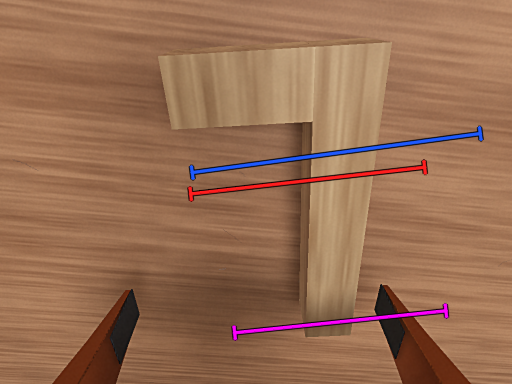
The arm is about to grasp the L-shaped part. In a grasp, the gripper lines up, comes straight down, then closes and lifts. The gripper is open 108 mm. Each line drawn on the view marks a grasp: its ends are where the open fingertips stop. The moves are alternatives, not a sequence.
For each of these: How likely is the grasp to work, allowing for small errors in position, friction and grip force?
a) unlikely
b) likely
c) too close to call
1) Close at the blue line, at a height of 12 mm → b
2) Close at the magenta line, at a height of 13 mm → b
